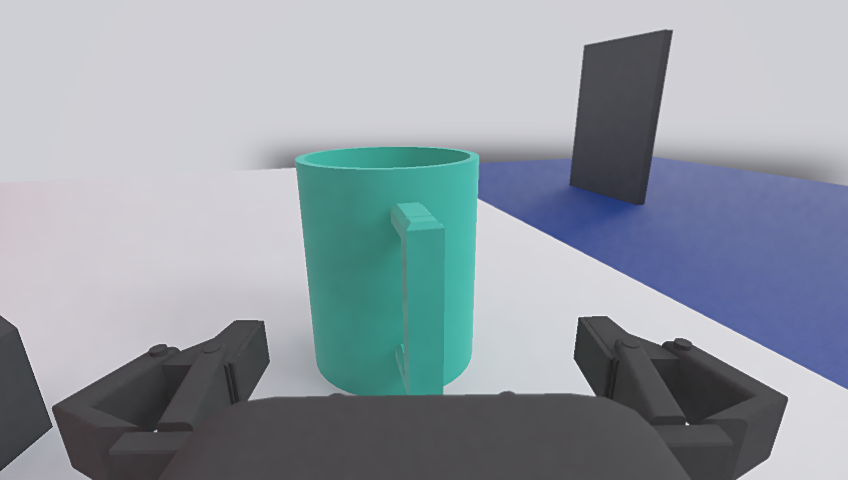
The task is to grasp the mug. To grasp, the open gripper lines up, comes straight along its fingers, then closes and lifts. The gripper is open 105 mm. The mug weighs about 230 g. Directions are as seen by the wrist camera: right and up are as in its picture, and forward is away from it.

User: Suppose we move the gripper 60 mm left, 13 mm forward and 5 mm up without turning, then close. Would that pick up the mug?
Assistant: No

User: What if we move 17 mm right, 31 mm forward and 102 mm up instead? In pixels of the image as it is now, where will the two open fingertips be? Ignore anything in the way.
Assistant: [337, 78] and [589, 76]

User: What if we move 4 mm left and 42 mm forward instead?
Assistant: [294, 317] and [531, 315]

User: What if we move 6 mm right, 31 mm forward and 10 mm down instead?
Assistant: [310, 346] and [562, 343]

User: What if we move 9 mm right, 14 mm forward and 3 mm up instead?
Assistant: [307, 322] and [586, 319]

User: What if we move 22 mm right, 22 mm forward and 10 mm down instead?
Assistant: [344, 352] and [610, 348]

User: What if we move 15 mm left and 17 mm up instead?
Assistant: [222, 291] and [530, 288]
